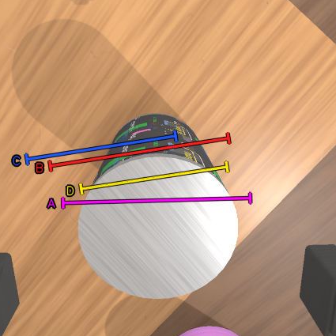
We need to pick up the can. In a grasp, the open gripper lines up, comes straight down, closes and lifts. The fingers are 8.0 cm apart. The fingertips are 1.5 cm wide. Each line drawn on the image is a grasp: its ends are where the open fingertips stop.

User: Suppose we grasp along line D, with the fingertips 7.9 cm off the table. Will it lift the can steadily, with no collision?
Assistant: Yes.
